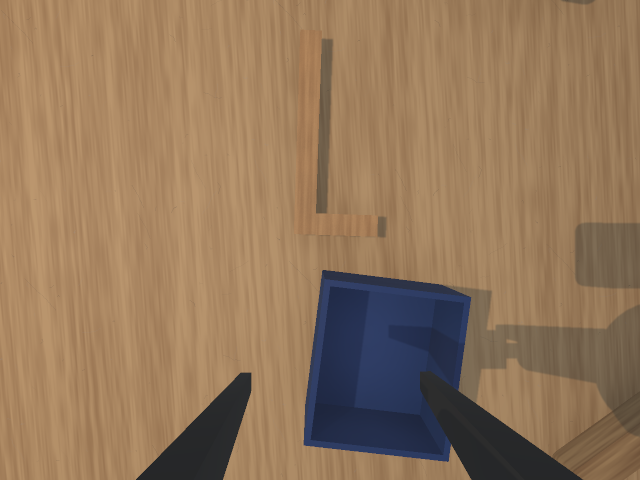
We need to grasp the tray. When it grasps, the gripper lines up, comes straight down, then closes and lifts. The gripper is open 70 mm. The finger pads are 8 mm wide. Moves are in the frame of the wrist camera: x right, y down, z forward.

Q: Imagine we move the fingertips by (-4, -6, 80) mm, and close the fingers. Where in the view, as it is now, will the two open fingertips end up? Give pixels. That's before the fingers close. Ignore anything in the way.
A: (268, 322) and (379, 322)

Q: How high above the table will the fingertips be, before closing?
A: 54 mm

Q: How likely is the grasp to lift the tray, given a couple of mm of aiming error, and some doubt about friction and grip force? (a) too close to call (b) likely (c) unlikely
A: a

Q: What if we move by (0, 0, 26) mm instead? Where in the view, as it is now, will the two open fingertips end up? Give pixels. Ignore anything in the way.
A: (261, 360) and (405, 359)

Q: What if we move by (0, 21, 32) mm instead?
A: (263, 398) and (402, 397)

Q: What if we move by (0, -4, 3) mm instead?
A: (252, 369) and (417, 368)

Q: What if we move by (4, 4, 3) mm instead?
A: (262, 387) and (427, 386)
